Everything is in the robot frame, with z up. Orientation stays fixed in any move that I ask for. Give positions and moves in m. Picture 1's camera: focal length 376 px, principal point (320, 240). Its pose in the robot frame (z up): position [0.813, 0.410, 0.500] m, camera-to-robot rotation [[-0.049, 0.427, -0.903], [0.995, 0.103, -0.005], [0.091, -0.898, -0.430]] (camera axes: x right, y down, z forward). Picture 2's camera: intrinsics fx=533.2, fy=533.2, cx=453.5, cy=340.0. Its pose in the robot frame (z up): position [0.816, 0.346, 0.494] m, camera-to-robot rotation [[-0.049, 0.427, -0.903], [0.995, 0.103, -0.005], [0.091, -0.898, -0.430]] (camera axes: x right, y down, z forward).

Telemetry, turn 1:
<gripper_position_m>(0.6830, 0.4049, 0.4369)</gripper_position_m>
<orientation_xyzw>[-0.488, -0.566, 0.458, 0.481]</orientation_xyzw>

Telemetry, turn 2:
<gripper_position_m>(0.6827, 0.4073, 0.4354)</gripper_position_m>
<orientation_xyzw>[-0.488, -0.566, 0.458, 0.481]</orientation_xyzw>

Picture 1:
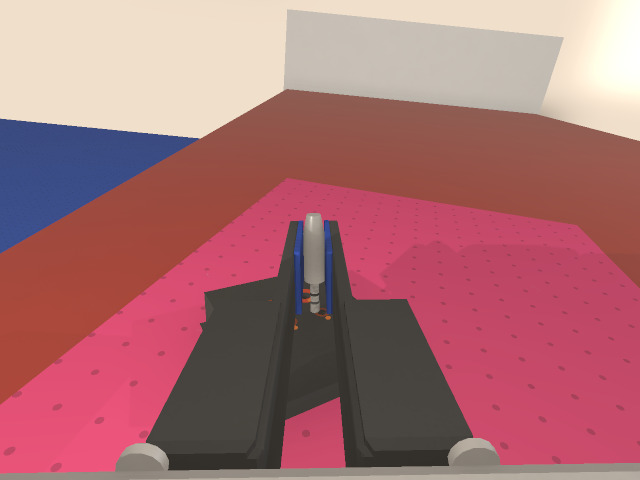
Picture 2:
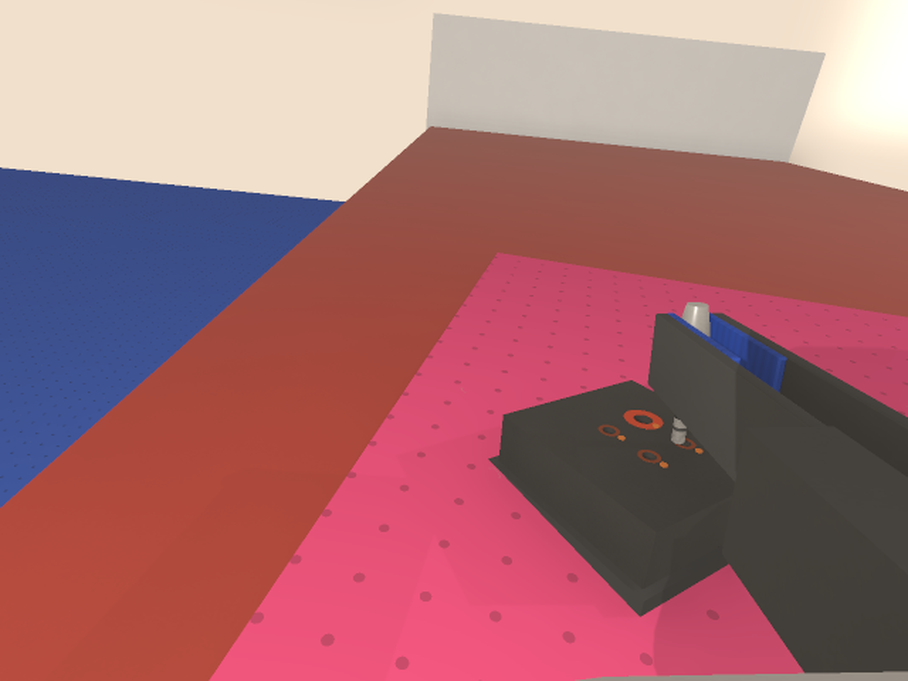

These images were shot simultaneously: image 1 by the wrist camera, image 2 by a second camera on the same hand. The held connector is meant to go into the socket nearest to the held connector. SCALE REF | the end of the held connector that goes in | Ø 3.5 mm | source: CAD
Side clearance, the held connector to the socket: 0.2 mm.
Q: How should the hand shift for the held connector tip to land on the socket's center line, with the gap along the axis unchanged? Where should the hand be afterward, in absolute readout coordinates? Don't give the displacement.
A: (0.6806, 0.4101, 0.4354)

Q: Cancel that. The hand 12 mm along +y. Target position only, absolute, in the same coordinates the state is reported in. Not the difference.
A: (0.6827, 0.4193, 0.4354)

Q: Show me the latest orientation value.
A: [-0.488, -0.566, 0.458, 0.481]
